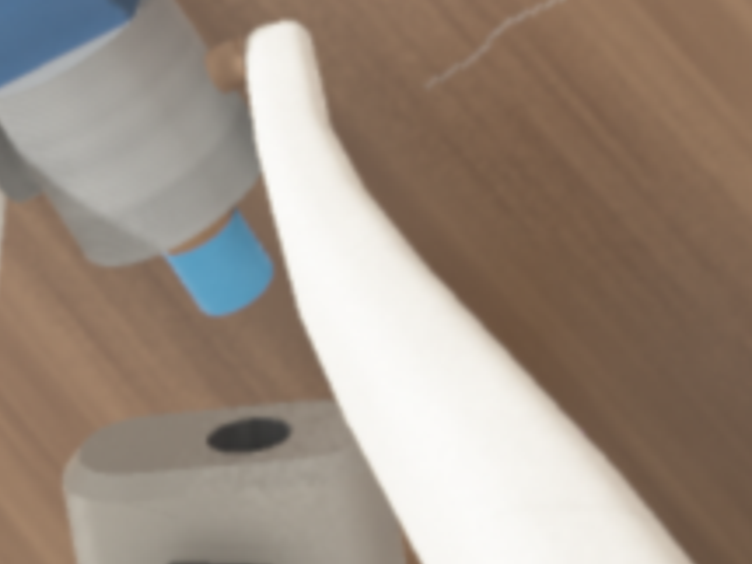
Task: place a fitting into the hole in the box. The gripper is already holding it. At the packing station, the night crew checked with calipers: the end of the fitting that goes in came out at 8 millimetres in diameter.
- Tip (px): (237, 287)
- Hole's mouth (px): (249, 435)
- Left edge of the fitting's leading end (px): (201, 306)
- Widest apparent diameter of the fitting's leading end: 84 px
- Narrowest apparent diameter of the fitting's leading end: 39 px
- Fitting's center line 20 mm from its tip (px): (128, 122)
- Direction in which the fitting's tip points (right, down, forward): [0.52, 0.78, 0.35]
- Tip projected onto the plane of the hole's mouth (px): (265, 464)
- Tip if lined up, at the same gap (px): (222, 265)
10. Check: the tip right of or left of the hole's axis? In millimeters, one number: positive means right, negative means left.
1
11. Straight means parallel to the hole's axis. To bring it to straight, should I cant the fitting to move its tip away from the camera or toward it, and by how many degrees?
Tip toward the camera, 11°
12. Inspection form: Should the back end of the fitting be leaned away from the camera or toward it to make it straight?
The back end should be leaned 11° away from the camera.
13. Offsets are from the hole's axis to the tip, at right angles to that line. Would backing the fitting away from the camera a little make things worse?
No
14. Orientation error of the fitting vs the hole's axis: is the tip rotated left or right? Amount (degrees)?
22° right
